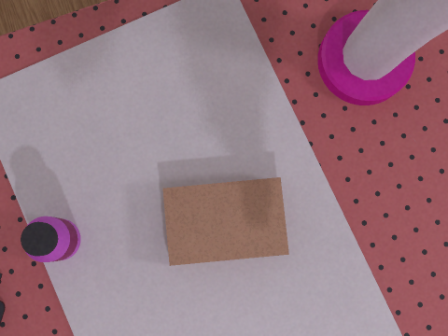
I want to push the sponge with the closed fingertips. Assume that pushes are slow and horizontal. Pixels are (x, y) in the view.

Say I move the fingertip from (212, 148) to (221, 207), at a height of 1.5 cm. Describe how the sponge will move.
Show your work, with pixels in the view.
In the view, it goes mostly down.
The center of mass is at (224, 221).
The push's line passes through the center of mass.
Pushing down, through the center of mass, slides it with almost no turn.
Answer: It slides along with almost no turn.
